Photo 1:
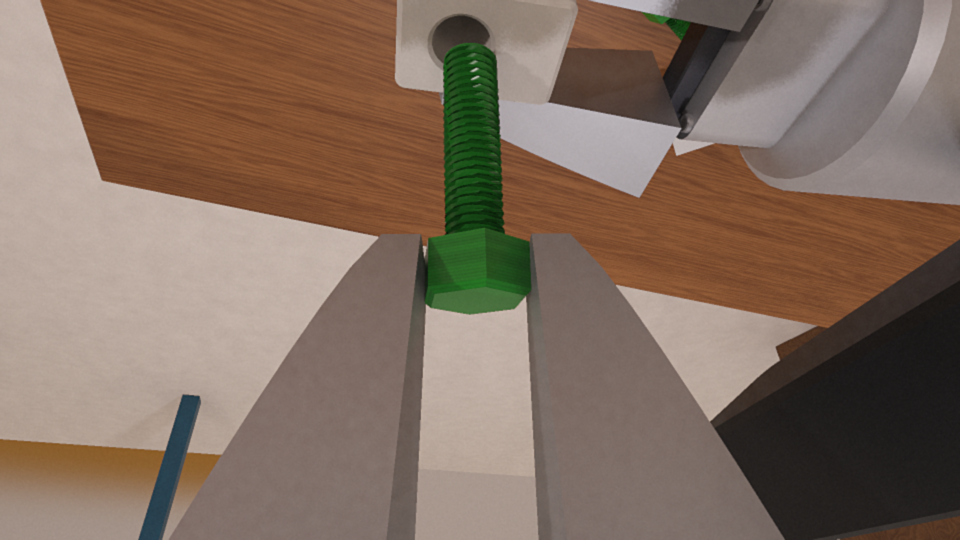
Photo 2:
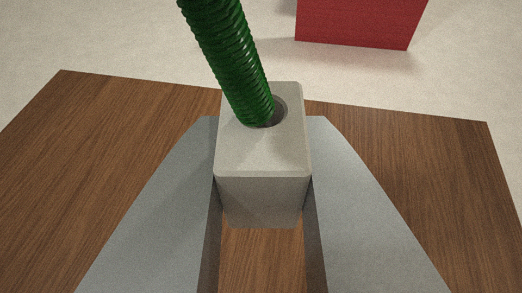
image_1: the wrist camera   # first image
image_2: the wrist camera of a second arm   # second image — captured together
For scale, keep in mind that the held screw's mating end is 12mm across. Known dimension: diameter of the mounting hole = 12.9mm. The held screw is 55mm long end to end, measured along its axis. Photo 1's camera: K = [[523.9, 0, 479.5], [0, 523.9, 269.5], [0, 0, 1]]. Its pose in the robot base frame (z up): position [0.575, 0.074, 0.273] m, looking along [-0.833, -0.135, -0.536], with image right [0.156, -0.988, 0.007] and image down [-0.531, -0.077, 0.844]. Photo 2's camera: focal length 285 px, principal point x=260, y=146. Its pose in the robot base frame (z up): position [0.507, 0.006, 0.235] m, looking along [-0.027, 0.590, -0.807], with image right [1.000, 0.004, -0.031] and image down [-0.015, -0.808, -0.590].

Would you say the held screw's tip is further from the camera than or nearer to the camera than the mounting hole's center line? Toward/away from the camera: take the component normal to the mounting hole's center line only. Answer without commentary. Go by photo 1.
Further
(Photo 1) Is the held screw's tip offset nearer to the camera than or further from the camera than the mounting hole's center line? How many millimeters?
Further, 2.4 mm
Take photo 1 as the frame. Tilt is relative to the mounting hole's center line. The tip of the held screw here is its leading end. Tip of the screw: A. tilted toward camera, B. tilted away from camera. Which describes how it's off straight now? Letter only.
A
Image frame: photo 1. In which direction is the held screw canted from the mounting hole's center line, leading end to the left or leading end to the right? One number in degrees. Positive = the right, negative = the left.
-2
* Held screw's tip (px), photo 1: x=470, y=61
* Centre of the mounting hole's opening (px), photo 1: x=461, y=46
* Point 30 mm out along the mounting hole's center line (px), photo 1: x=459, y=142
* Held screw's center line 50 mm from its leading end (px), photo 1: x=476, y=277
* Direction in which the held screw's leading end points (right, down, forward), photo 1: [-0.03, -0.94, 0.33]
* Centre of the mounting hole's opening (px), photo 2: x=263, y=109
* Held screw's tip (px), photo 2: x=256, y=111
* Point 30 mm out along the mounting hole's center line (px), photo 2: x=263, y=14
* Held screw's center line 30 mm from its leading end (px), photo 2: x=217, y=21
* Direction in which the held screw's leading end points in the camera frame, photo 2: [0.25, 0.52, 0.81]
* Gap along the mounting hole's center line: 1.5 mm
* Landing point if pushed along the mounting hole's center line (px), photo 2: x=256, y=114
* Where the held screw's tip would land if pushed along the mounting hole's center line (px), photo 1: x=470, y=56
